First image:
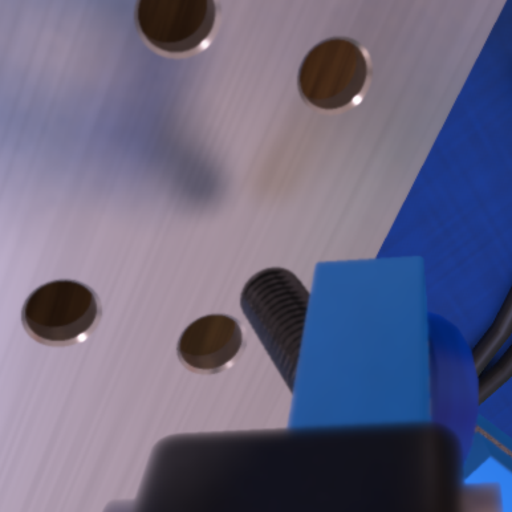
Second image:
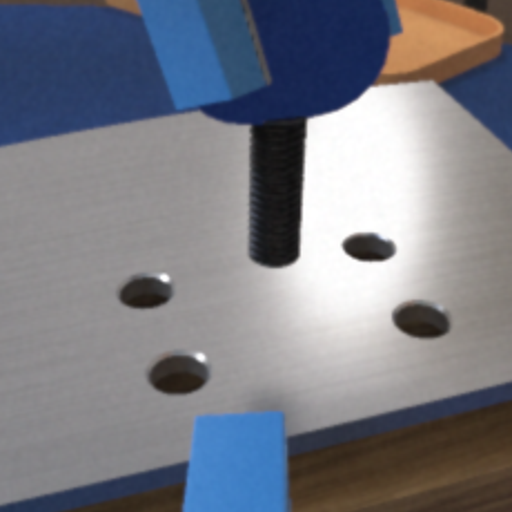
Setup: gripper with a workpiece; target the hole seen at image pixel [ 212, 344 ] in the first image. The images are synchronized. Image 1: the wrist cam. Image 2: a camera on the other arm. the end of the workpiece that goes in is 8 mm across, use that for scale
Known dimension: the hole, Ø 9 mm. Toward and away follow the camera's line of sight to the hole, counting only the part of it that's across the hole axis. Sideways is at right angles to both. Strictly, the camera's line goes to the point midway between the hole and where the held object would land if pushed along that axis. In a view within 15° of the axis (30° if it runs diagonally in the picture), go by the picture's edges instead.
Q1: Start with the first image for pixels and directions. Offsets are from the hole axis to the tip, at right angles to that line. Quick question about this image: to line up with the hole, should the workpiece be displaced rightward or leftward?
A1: It should be displaced leftward.

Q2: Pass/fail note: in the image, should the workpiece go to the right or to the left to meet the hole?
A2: To the left

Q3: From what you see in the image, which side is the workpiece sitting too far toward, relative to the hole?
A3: The right

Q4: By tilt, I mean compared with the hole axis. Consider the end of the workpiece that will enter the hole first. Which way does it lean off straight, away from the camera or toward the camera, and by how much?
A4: Away from the camera, 3°

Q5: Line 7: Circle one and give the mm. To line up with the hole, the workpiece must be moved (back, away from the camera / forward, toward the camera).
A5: Back, away from the camera, 13.6 mm
